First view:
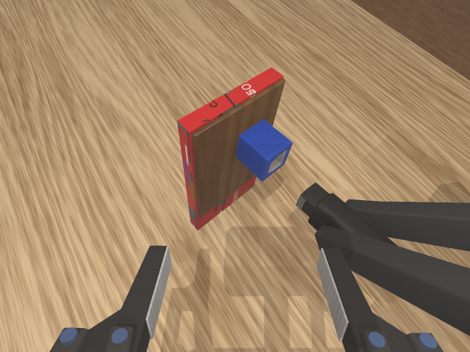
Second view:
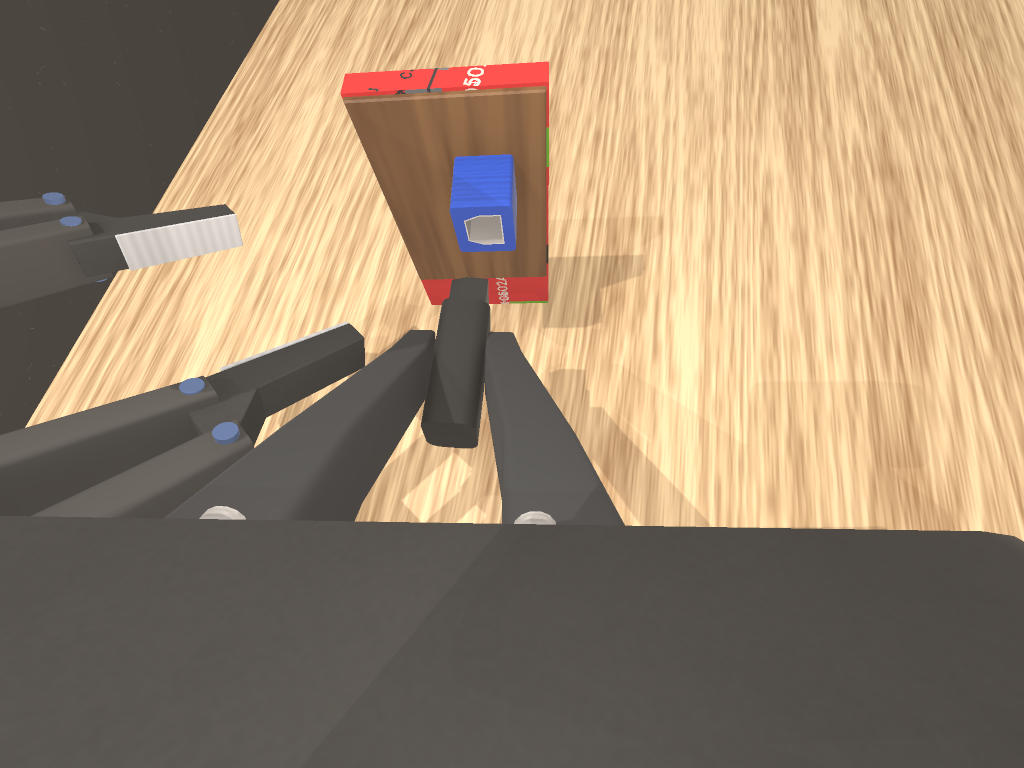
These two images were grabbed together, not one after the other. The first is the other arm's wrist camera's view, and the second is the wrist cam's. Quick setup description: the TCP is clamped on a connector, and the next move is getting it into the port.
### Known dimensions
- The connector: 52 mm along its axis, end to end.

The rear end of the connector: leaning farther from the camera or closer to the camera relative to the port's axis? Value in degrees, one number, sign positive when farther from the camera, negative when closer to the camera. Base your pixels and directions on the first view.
-6
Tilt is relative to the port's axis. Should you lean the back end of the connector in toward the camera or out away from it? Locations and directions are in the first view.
away
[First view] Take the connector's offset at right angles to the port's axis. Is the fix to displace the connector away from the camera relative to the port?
Yes
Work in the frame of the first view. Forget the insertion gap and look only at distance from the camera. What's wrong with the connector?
Too close to the camera.
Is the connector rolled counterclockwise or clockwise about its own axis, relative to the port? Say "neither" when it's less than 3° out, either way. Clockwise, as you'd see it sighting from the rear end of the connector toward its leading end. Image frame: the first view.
Clockwise
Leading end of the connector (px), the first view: [305, 194]
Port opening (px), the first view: [276, 162]
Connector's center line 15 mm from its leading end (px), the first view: [326, 213]
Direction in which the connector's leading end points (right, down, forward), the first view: [-0.65, -0.62, 0.44]
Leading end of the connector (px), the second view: [470, 290]
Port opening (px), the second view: [484, 230]
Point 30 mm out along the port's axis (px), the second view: [480, 302]
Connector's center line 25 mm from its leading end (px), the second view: [461, 353]
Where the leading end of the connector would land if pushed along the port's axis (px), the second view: [474, 231]
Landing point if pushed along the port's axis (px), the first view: [272, 166]
